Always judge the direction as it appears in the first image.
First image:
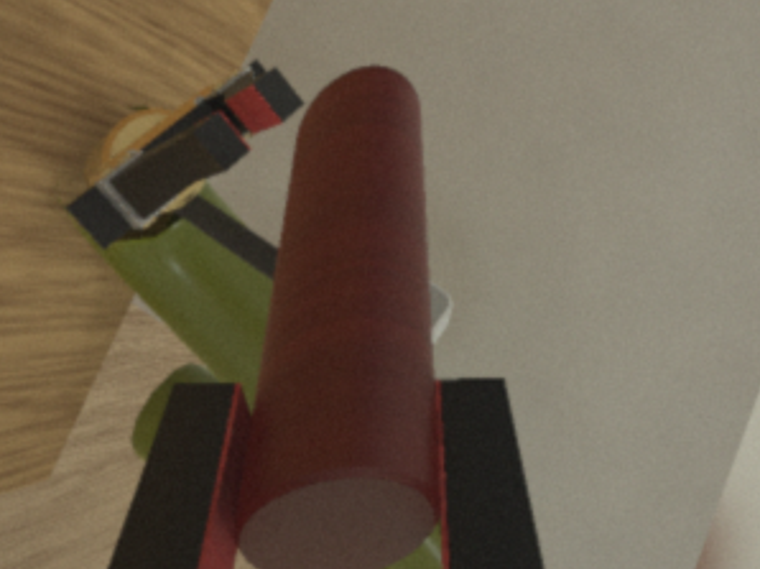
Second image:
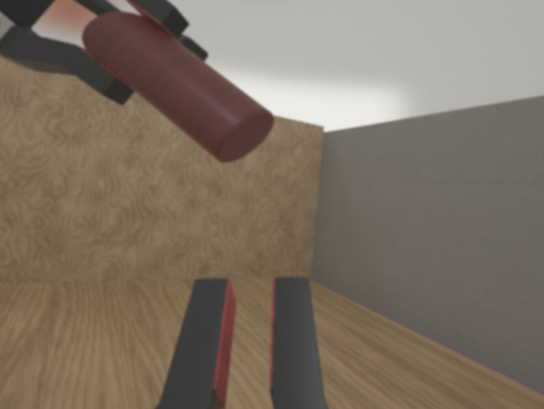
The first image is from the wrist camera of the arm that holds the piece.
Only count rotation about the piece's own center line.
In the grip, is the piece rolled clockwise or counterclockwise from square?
clockwise
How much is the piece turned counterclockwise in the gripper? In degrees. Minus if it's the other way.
-22.0
